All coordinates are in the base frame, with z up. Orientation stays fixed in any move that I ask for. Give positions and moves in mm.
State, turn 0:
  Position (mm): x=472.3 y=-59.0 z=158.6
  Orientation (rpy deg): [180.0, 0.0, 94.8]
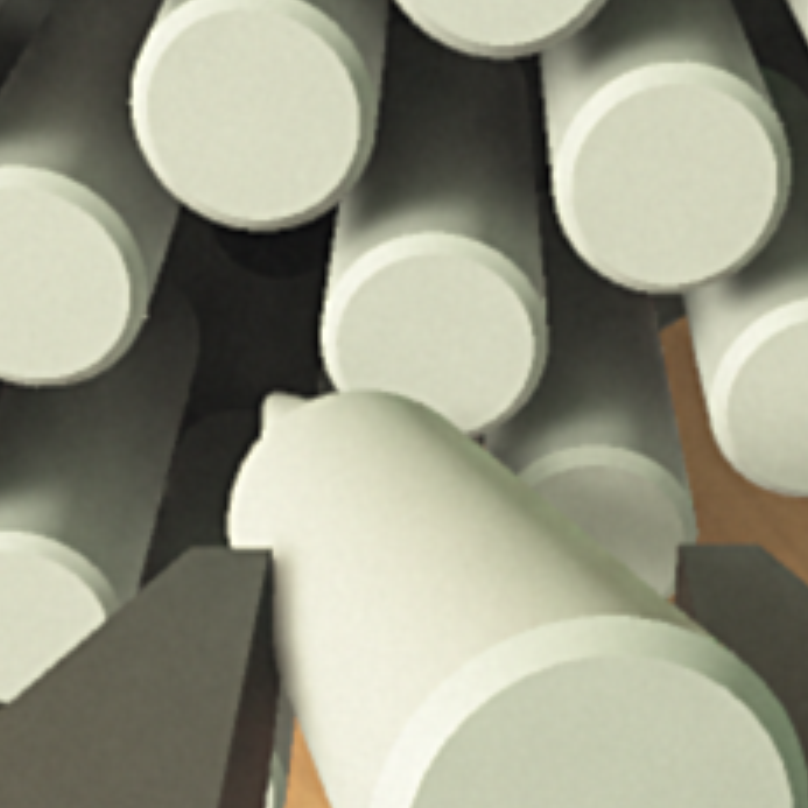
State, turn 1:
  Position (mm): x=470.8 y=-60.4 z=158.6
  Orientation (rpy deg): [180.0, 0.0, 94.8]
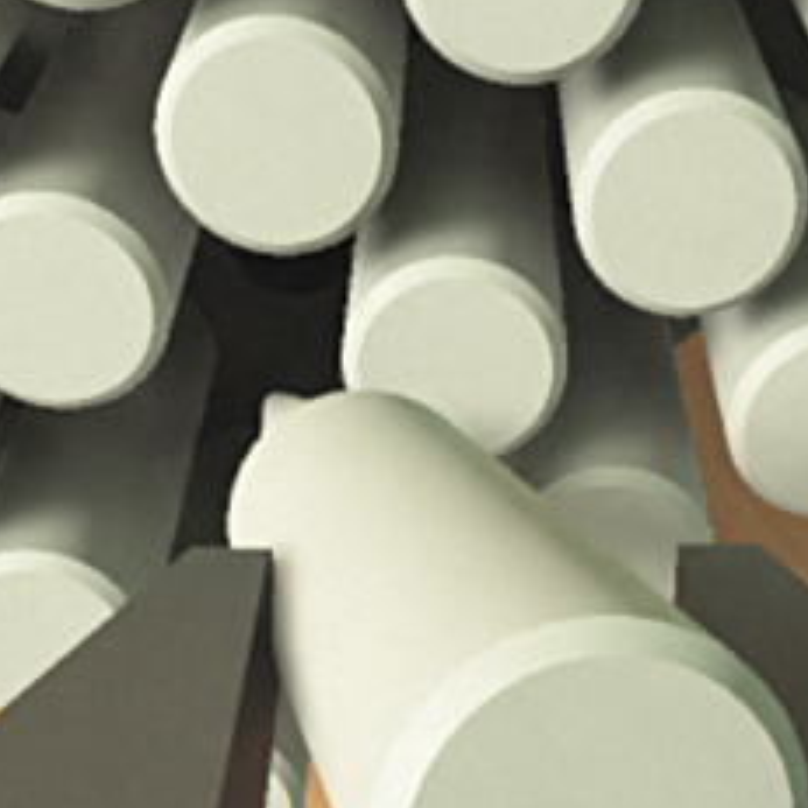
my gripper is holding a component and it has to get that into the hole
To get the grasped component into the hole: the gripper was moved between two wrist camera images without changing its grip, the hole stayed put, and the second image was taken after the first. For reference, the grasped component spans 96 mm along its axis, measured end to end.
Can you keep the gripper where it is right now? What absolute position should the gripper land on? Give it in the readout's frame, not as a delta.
x=470.8 y=-60.4 z=158.6

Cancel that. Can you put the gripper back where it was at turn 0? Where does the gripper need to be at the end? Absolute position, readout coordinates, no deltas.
x=472.3 y=-59.0 z=158.6
